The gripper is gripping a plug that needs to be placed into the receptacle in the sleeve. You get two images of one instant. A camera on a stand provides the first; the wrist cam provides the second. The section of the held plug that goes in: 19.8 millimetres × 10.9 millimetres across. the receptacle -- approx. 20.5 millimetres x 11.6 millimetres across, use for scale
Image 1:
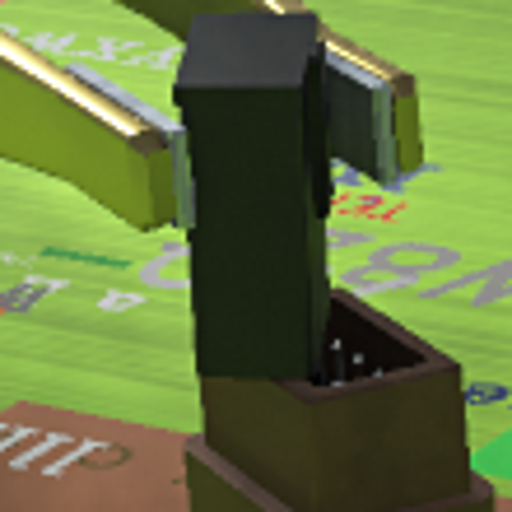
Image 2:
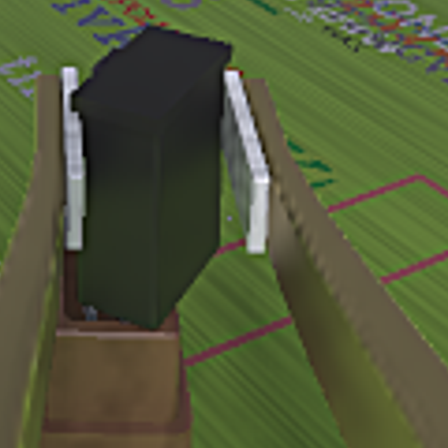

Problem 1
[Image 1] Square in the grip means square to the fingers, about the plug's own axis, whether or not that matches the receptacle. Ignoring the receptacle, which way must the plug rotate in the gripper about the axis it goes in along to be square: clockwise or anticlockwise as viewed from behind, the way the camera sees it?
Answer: anticlockwise
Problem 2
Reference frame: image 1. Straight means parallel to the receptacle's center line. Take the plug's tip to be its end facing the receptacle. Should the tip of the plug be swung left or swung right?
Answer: It should be swung right.
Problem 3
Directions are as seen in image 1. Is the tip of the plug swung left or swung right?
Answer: It's swung left.
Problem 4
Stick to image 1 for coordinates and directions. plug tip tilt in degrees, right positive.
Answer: -2
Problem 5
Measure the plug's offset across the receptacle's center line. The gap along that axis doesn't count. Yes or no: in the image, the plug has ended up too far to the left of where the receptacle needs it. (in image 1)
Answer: Yes
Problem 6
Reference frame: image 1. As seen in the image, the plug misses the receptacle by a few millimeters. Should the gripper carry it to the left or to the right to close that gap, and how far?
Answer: To the right, 5 mm
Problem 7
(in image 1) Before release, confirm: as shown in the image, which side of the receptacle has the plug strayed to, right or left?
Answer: Left
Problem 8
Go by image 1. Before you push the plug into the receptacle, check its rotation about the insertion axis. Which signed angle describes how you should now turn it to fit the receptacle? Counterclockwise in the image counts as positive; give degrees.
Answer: +30°
